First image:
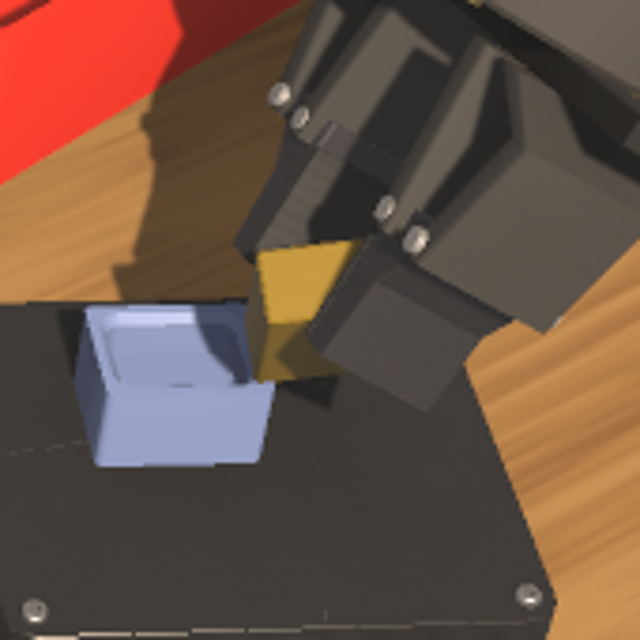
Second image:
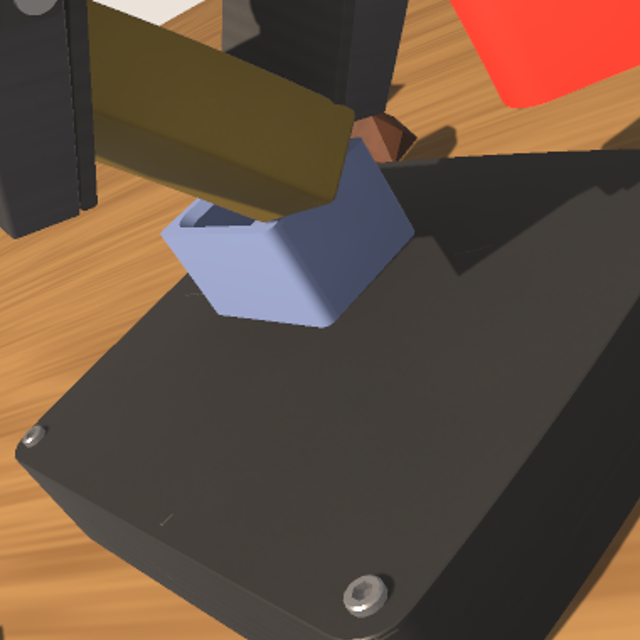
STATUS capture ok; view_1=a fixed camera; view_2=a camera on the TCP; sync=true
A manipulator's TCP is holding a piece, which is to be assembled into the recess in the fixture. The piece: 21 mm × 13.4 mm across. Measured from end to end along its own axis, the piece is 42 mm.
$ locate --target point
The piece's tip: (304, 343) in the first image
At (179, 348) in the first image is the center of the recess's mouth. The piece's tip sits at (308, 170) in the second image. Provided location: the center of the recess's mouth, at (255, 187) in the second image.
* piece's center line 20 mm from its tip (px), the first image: (312, 313)
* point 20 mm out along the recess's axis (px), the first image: (194, 268)
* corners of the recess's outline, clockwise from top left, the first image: (106, 319), (233, 316), (253, 379), (123, 382)
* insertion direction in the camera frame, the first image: [-0.08, 0.81, 0.58]
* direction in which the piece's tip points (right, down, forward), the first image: [0.06, 0.38, 0.92]
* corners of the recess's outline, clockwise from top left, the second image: (181, 221), (246, 162), (336, 151), (267, 218)
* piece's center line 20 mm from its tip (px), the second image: (176, 116)
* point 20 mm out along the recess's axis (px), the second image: (186, 86)
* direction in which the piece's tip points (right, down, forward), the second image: [0.91, 0.24, 0.34]
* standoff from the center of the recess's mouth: 5.1 mm
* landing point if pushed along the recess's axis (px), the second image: (327, 199)
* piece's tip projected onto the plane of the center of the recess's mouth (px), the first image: (300, 363)

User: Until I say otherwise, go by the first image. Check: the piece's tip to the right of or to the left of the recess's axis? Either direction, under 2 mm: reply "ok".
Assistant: right

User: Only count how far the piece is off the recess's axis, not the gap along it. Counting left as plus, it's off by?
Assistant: -22.5 mm

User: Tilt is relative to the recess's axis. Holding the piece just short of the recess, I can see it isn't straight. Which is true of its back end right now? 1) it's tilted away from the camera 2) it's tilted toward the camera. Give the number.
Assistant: 2

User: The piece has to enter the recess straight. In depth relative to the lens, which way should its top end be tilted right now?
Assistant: Away from the lens
